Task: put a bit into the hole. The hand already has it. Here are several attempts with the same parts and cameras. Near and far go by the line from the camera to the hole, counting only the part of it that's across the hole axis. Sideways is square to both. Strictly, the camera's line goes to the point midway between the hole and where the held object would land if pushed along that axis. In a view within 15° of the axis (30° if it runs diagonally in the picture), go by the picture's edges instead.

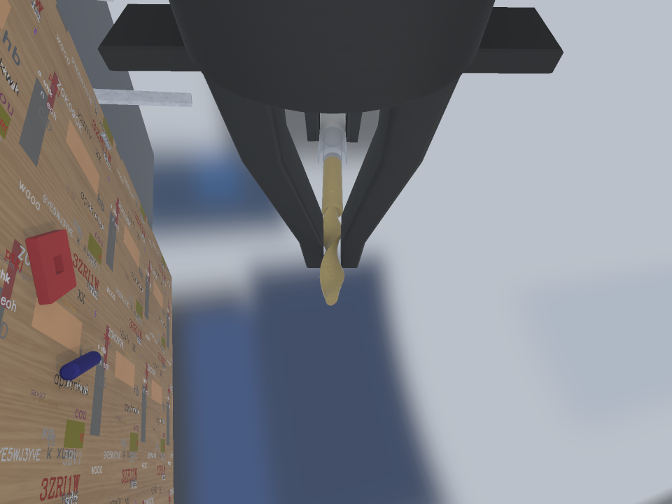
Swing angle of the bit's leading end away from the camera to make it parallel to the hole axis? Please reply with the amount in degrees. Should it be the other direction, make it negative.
-2

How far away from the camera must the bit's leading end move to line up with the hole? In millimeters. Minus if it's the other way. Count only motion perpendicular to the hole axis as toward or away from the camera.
4.9
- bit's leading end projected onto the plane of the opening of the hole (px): x=332, y=154
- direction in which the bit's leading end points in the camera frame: [0.00, -0.76, 0.65]

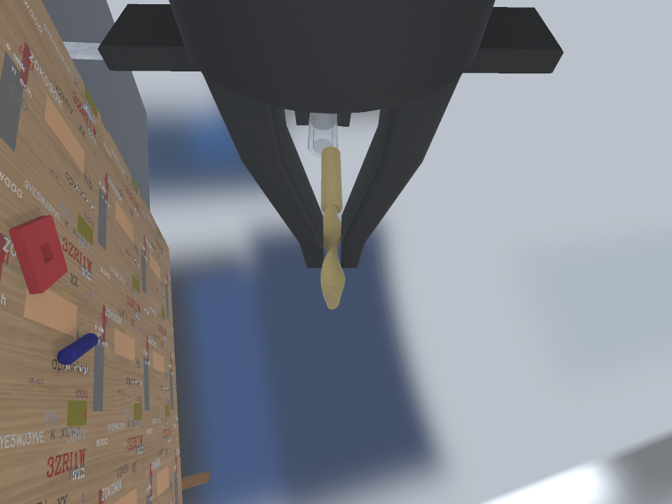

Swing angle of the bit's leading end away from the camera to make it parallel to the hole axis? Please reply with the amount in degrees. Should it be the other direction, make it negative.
-1

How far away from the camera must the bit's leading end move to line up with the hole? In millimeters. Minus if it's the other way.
2.7
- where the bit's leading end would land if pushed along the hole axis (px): x=330, y=143
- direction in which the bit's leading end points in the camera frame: [-0.02, -0.83, 0.55]

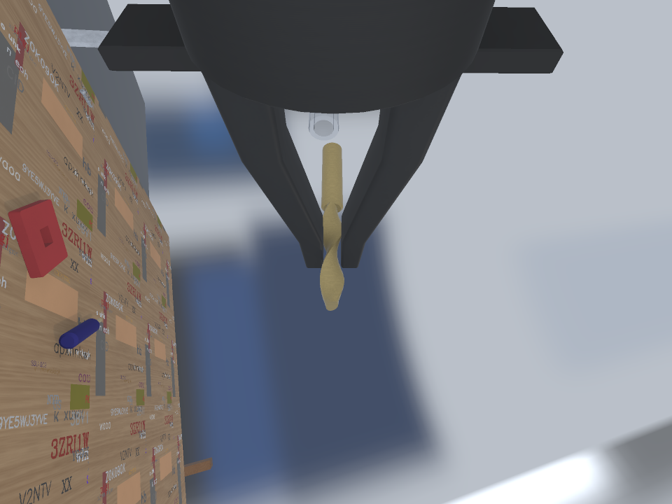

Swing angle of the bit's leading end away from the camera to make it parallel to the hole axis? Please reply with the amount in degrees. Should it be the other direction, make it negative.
0

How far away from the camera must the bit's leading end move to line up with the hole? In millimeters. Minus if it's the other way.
-1.4
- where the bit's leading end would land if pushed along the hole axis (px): x=332, y=130
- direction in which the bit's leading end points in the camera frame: [0.00, -0.86, 0.51]

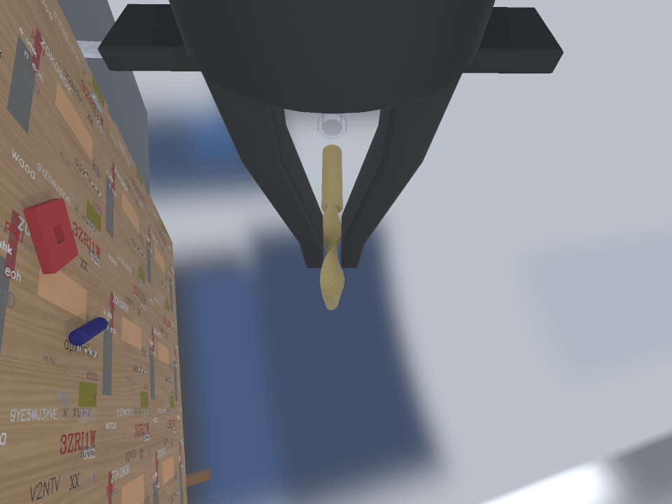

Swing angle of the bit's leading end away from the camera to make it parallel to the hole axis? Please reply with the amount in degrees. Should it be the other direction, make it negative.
0

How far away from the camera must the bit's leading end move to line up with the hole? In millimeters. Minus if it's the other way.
0.0
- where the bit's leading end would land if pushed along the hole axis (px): x=332, y=127
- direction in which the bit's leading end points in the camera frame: [-0.01, -0.85, 0.53]

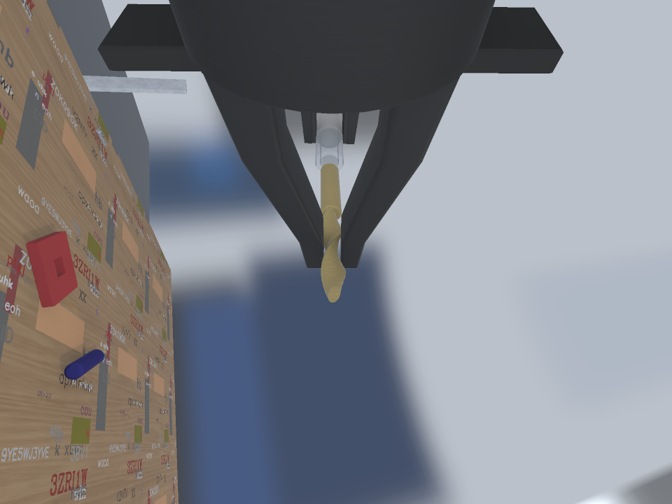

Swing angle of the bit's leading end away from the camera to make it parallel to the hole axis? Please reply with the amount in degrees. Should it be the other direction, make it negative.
-9

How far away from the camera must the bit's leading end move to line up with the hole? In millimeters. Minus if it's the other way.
1.5
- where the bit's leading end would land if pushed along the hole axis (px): x=329, y=160
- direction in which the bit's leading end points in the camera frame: [-0.03, -0.71, 0.71]

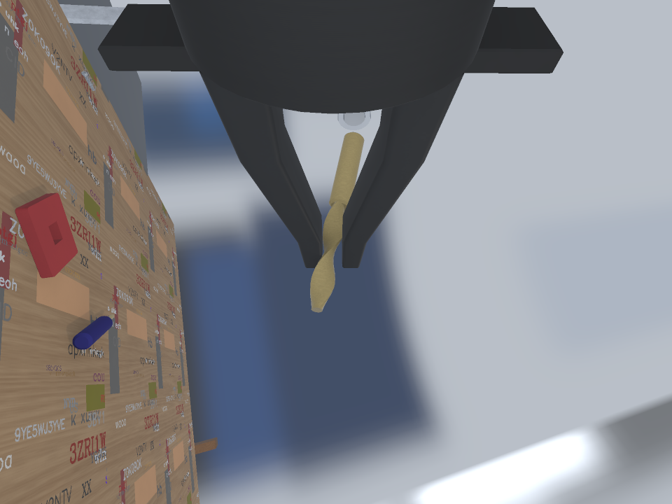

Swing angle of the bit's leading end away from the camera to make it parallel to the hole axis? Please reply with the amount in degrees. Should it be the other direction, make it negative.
6

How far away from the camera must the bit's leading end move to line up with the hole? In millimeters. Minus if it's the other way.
-5.1
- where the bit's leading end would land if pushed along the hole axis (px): x=353, y=124
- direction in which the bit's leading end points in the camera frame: [0.19, -0.91, 0.36]

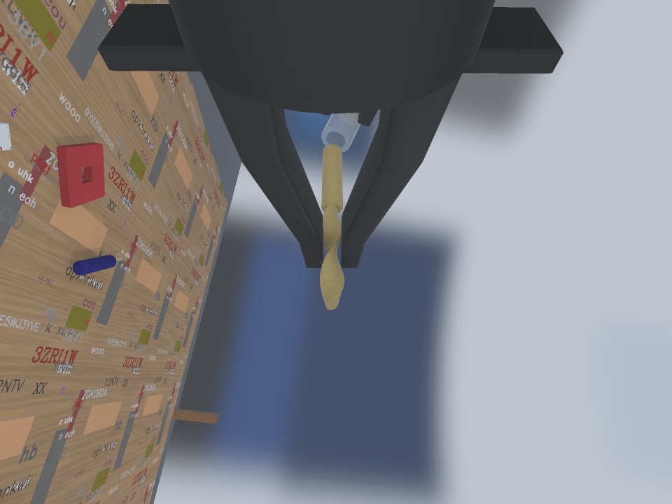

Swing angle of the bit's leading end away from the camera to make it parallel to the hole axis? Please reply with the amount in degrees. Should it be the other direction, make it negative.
-9

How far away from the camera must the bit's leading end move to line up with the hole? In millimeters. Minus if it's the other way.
-1.4
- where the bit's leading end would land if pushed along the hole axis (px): x=336, y=142
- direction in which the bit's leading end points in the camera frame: [-0.01, -0.85, 0.53]

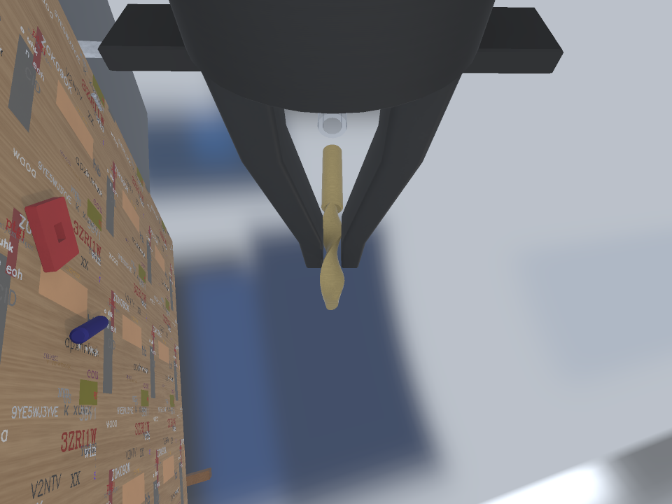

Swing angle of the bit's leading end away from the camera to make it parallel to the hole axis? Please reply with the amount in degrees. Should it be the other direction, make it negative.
0

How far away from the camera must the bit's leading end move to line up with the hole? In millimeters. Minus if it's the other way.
0.0
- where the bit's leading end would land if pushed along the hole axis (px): x=332, y=126
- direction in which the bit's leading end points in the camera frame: [-0.01, -0.85, 0.53]
